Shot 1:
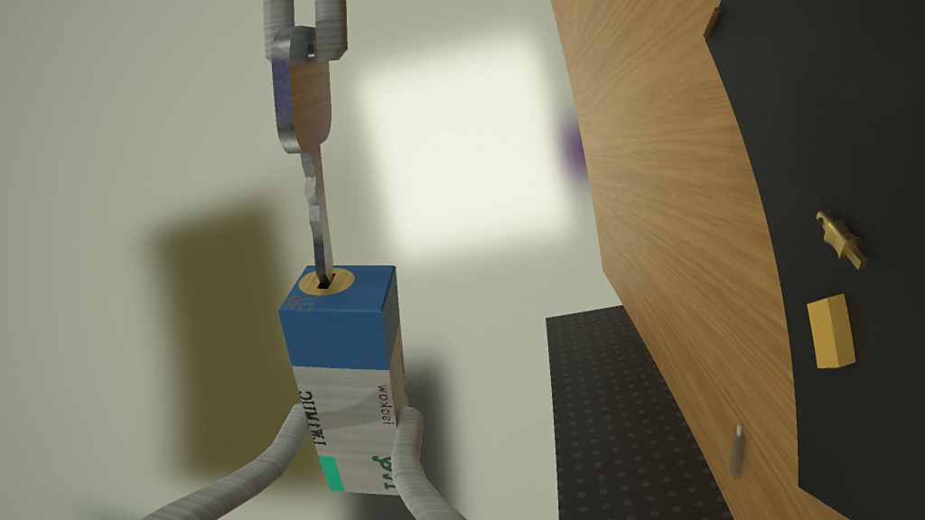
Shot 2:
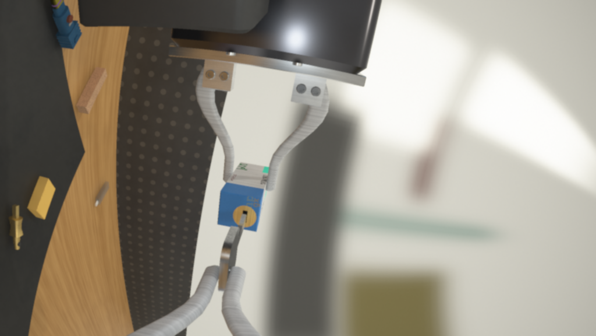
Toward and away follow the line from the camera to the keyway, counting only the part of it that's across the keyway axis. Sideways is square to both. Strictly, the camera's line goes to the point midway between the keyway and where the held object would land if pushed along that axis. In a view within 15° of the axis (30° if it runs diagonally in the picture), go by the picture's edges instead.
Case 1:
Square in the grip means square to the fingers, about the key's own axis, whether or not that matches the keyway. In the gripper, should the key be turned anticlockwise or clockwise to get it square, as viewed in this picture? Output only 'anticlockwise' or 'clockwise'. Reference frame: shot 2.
anticlockwise
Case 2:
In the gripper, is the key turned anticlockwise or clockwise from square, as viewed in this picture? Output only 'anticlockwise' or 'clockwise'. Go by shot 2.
clockwise
